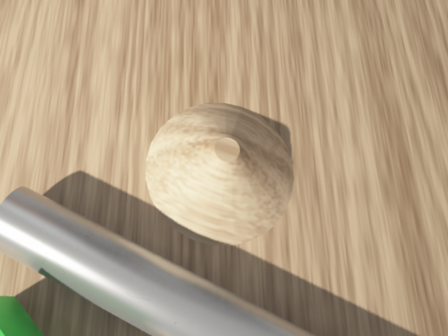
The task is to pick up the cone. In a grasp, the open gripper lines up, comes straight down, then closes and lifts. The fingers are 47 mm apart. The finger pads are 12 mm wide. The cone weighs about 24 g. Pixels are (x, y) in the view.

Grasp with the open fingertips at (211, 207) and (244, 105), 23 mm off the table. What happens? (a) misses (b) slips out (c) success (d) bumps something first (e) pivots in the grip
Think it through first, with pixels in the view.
Way in: clear.
The fingers overlap it by 5 mm from their tips.
They meet a corner or a slope.
That's too steep for friction to hold.
Answer: b
